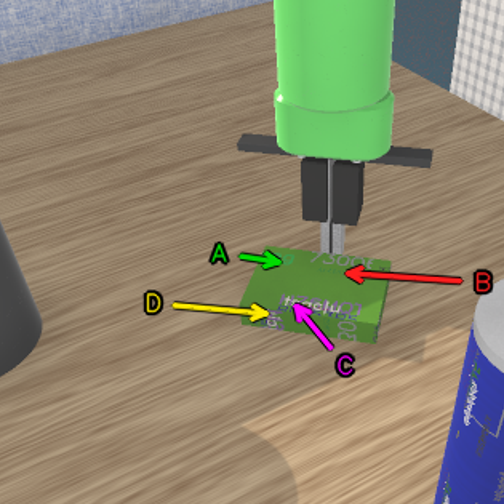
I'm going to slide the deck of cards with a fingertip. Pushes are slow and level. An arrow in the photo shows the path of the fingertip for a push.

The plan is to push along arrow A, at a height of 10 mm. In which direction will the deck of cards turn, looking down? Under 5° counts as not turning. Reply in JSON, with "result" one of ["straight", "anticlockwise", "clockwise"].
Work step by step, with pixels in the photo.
The push goes from (241, 256) to (278, 262).
In the photo, it goes mostly right.
The center of mass is at (317, 292).
The push's line passes above the center of mass.
Pushing right, above the center of mass, turns it clockwise.
Answer: {"result": "clockwise"}
